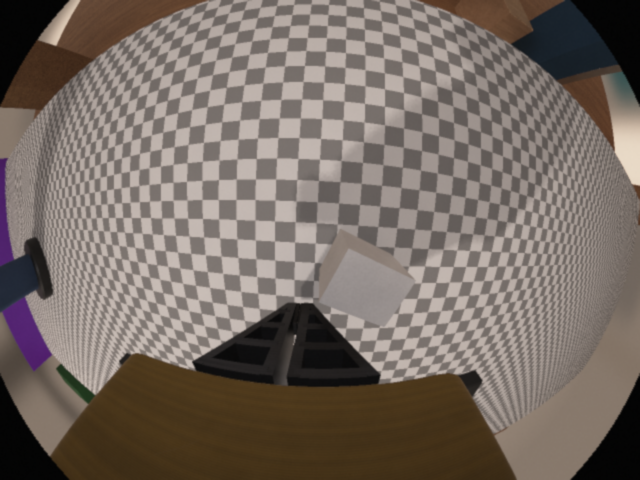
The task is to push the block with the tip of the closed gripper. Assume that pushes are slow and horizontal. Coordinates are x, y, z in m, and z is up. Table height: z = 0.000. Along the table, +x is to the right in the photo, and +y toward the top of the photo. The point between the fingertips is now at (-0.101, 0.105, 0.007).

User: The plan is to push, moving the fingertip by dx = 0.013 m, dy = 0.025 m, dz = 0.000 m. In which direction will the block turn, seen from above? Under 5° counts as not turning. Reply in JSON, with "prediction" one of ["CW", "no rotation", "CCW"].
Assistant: {"prediction": "CW"}

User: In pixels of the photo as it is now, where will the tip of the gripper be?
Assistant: (326, 261)

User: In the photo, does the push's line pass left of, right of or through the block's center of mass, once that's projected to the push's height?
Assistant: Left of it

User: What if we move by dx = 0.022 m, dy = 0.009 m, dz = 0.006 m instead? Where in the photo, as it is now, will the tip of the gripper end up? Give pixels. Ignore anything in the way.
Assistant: (347, 298)
